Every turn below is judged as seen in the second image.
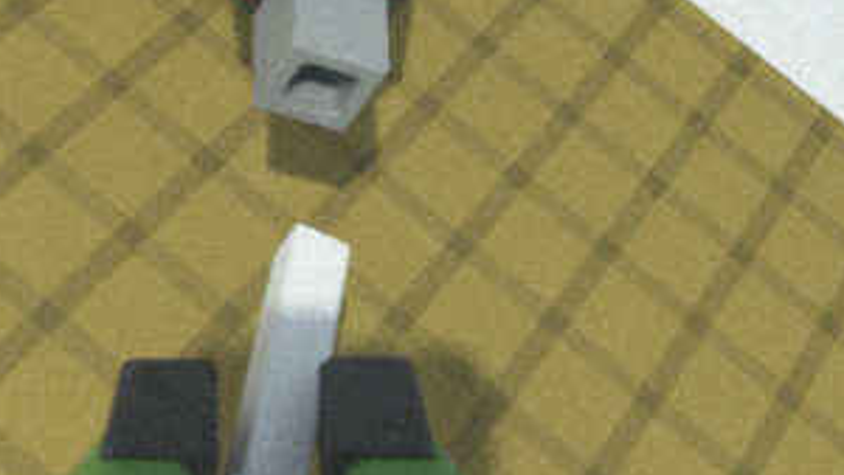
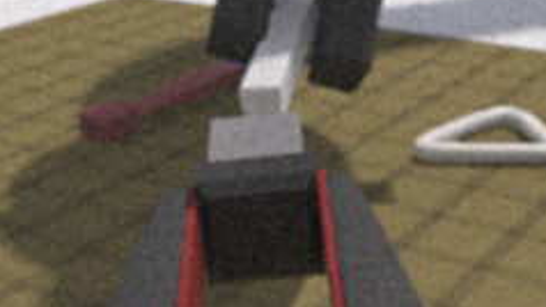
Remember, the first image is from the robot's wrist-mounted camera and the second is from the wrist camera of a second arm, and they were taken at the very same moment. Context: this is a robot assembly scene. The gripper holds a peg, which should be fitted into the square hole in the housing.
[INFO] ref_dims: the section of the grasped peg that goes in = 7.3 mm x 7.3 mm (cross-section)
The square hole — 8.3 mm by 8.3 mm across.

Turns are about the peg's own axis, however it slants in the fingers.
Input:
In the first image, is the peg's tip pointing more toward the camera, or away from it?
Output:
away
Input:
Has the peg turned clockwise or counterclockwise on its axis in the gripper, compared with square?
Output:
counterclockwise
